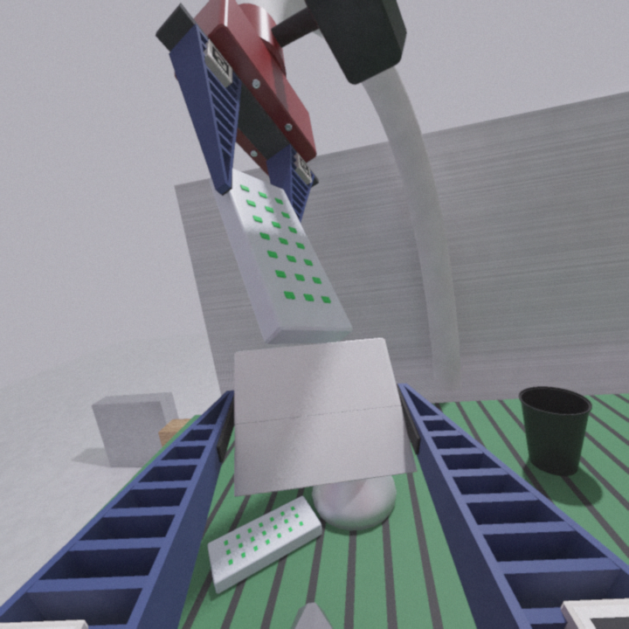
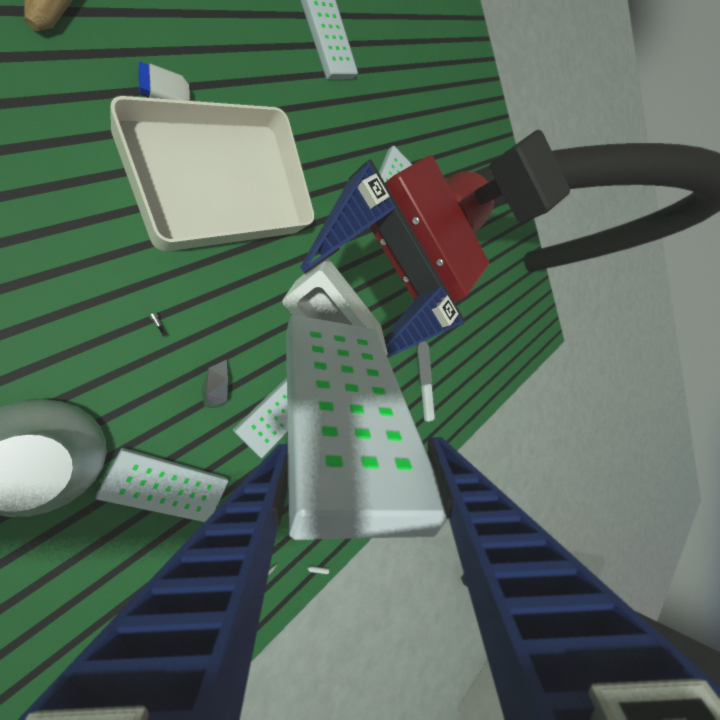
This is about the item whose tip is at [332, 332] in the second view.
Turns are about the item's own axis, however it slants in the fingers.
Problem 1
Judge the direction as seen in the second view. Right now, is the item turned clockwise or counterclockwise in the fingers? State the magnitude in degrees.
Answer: clockwise, 19 deg
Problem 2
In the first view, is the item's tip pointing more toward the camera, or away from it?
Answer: toward
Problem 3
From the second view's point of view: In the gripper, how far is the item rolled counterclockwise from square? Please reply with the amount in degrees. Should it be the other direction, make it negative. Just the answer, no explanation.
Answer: -19
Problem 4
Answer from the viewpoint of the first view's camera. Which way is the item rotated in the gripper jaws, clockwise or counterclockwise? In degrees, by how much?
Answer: counterclockwise, 19 deg
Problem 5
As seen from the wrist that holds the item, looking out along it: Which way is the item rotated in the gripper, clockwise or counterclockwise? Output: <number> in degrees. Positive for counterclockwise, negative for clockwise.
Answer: -19
